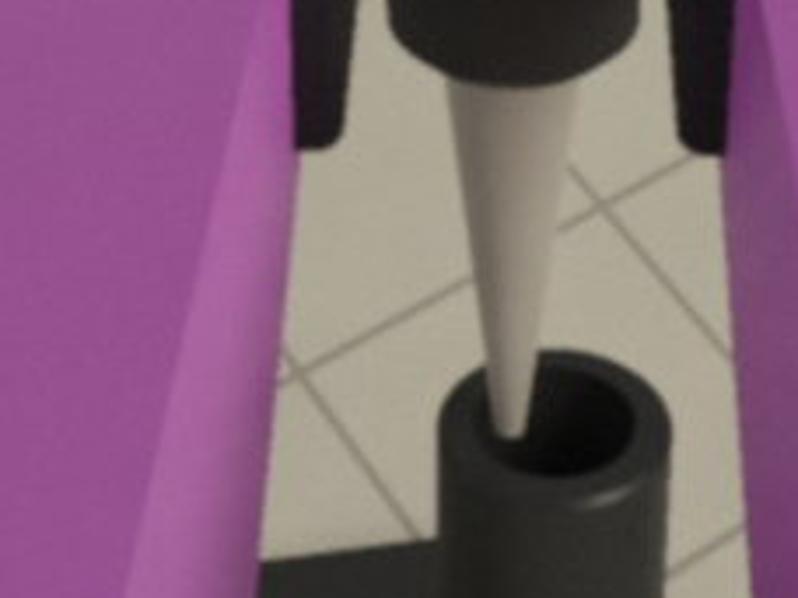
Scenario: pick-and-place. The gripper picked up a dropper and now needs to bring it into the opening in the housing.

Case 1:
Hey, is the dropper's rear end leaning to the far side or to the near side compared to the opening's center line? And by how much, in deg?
0°
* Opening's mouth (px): [554, 421]
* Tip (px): [509, 427]
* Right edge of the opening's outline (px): [636, 423]
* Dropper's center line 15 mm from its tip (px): [511, 215]
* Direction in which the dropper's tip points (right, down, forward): [-0.02, 0.89, 0.45]
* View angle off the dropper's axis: 48°
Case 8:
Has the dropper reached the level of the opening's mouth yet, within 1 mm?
Yes
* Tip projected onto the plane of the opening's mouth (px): [509, 429]
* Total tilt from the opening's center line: 0°
